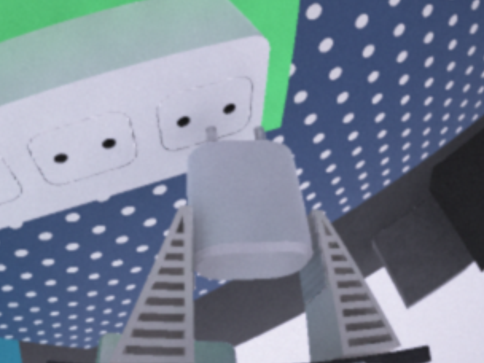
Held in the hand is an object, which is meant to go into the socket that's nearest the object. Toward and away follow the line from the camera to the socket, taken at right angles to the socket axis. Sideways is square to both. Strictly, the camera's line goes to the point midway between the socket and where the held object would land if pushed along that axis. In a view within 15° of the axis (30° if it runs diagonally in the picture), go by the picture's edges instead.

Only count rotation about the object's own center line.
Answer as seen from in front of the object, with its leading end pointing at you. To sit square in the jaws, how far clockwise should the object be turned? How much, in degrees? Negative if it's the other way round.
-6
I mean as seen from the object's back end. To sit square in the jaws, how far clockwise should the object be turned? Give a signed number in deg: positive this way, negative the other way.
6
